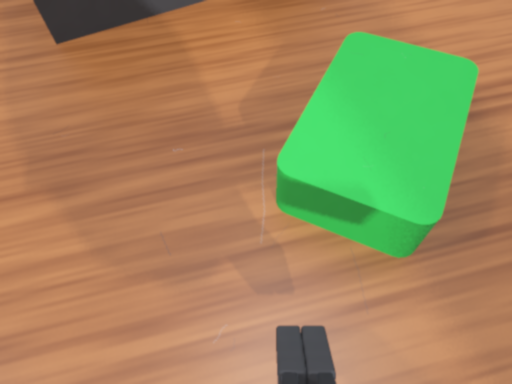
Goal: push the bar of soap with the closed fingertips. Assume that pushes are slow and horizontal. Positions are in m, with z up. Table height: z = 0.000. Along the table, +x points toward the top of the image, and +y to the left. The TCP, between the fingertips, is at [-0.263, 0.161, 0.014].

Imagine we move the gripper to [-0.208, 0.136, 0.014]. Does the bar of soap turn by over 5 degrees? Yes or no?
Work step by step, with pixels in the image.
The push goes from [300, 337] to [357, 184].
In the image, it goes mostly up.
The center of mass is at [377, 133].
The push's line passes through the center of mass.
Pushing up, through the center of mass, slides it with almost no turn.
Answer: No
